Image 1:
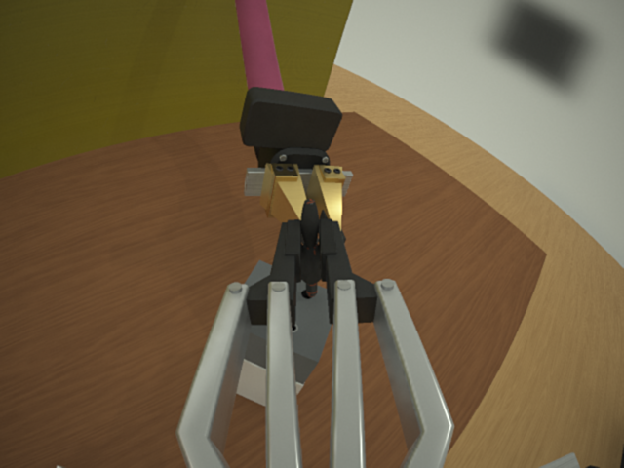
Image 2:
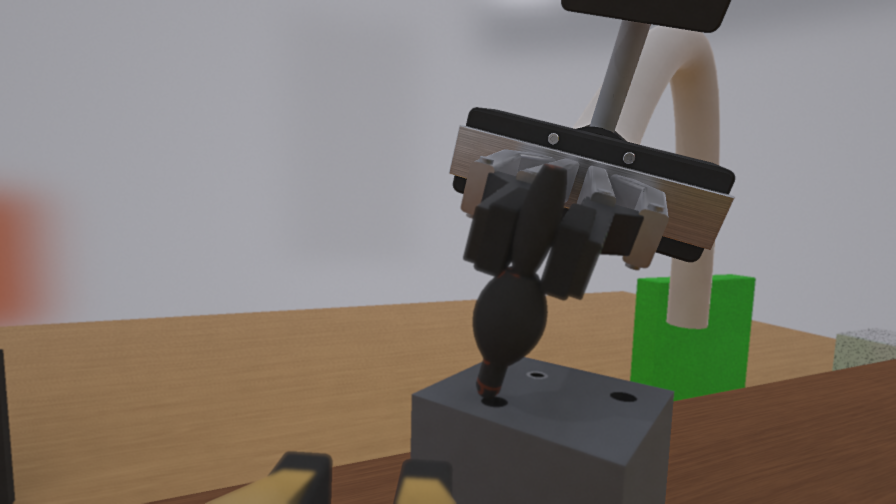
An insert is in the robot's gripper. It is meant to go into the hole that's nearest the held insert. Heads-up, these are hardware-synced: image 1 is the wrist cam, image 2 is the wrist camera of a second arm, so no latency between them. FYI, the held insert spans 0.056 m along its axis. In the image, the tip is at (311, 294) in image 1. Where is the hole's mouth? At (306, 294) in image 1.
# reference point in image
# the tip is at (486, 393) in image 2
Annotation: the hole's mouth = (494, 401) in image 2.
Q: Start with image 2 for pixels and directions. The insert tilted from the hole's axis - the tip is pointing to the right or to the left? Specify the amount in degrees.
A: 13° left

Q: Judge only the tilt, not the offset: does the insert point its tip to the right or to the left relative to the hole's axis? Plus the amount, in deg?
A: 13° left

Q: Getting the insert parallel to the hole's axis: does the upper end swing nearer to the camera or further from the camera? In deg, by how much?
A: 14° further

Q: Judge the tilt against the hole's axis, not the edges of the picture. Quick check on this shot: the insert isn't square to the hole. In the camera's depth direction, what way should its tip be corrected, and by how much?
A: Toward the camera, 14°

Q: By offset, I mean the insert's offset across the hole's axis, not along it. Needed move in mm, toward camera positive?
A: 1.3 mm

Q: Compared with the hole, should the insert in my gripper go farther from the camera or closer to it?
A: It should go closer to the camera.

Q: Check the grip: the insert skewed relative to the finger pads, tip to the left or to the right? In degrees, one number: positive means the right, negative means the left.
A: 0

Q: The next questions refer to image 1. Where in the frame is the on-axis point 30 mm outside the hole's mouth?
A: (321, 258)

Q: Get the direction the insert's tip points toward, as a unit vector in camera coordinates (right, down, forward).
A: [0.02, 0.85, 0.52]

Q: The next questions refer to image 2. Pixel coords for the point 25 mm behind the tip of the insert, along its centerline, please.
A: (513, 303)

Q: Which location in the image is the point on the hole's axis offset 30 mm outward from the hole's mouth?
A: (499, 278)

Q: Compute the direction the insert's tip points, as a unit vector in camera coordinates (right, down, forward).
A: [-0.22, 0.91, 0.36]

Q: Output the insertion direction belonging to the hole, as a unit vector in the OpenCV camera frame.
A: [-0.03, 0.99, 0.11]

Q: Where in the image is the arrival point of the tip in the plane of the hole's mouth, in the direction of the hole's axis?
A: (485, 398)

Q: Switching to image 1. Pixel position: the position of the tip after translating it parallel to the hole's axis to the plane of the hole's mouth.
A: (311, 296)
